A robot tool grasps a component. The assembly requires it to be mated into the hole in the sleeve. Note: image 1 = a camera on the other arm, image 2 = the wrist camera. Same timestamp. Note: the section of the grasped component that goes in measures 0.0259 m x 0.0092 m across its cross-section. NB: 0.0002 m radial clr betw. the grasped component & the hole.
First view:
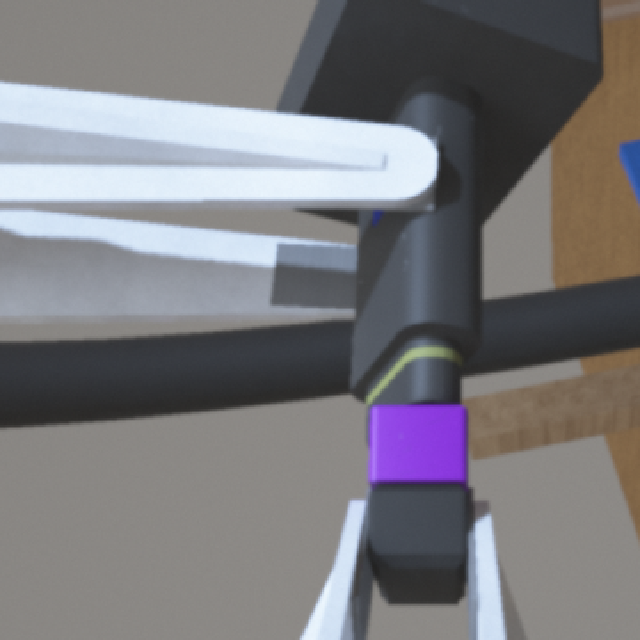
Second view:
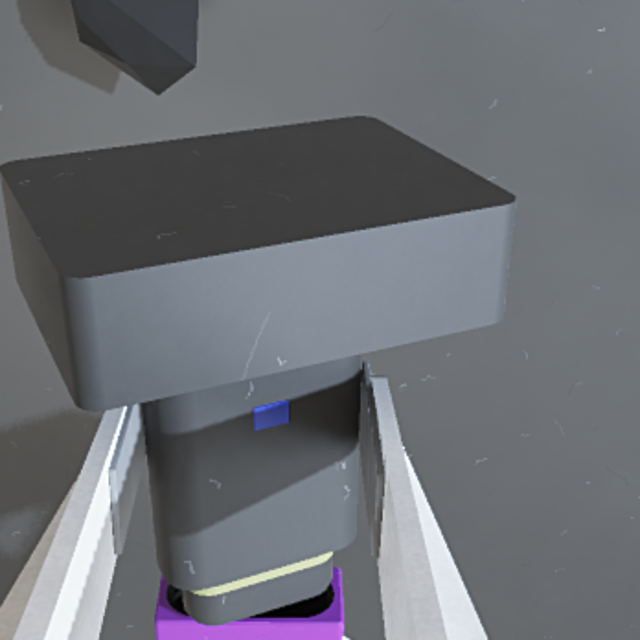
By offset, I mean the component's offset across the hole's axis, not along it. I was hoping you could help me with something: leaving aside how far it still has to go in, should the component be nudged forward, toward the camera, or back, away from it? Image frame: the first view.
back
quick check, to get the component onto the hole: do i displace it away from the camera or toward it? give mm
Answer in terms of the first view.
away from the camera, 1.6 mm
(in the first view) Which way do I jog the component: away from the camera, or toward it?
away
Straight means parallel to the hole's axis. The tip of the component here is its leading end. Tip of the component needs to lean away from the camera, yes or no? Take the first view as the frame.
Yes
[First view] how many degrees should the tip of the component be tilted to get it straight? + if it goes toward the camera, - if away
-2°
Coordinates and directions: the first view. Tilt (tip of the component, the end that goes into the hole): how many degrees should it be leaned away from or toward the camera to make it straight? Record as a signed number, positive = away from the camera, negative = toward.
2°
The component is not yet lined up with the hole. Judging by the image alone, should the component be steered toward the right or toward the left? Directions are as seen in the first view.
Toward the right
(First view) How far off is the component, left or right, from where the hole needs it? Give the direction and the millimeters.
1.7 mm left
